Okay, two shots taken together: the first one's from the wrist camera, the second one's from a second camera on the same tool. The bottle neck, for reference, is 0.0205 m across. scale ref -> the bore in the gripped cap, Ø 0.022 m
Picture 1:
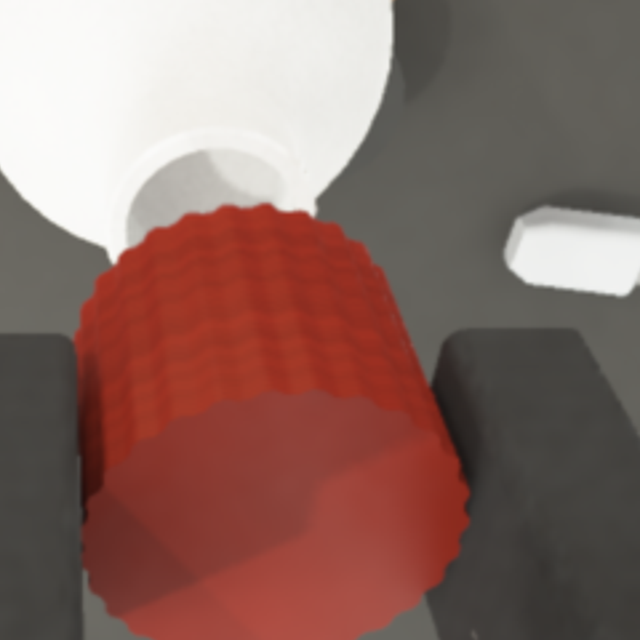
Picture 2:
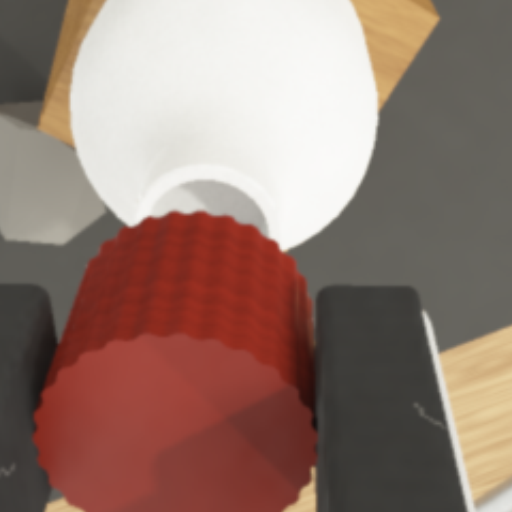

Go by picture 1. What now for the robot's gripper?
It's lined up and straight, so slide it straight on.
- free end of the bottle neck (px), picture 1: (210, 228)
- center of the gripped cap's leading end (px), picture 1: (233, 347)
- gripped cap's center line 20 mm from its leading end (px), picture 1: (265, 511)
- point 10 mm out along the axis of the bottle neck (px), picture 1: (221, 285)
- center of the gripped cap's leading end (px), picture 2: (196, 314)
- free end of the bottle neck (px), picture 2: (207, 236)
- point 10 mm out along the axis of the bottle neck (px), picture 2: (202, 275)
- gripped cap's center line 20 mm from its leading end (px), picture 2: (179, 428)
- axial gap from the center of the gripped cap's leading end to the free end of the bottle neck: 1.92 cm
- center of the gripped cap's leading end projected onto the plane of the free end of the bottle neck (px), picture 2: (207, 234)
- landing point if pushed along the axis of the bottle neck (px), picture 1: (210, 230)
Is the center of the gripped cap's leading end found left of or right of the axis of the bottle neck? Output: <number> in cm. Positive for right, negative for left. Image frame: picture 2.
0.00
